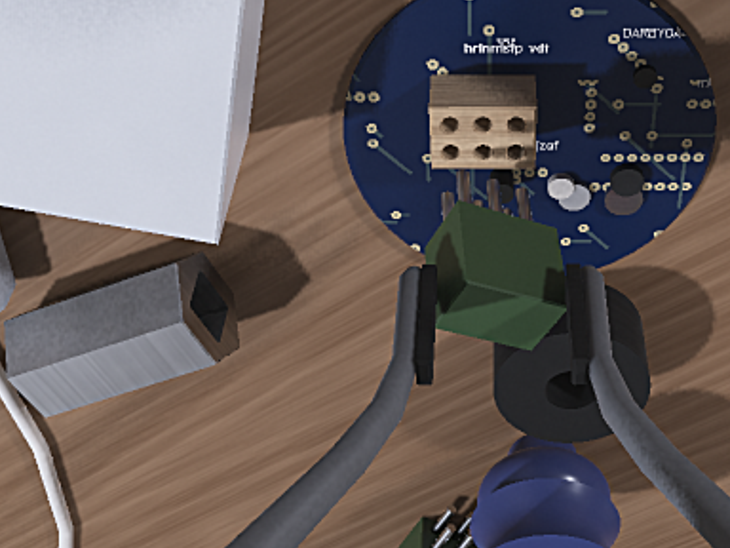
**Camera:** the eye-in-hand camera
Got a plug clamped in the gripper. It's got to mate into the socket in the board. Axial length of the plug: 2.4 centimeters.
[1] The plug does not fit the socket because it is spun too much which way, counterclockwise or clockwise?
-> clockwise

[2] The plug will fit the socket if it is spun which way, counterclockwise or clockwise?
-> counterclockwise

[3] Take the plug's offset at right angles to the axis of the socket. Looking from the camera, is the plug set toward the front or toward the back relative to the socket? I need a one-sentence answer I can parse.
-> It is set toward the back.

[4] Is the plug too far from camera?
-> Yes

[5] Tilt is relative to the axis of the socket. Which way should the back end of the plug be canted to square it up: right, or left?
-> It should be canted left.

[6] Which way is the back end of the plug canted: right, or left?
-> It's canted right.

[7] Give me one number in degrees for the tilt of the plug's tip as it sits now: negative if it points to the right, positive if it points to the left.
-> +6°

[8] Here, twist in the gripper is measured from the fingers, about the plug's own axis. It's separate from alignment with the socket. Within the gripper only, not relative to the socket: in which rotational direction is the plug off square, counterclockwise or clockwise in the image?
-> Clockwise

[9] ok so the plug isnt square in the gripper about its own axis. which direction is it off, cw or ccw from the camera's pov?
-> cw

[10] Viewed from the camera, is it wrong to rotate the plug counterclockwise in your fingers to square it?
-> No

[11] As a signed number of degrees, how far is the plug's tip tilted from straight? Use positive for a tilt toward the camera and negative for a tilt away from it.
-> +10°

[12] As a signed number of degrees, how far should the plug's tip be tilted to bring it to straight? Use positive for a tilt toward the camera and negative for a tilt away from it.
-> -10°

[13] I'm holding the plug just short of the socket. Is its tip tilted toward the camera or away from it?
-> Toward the camera.
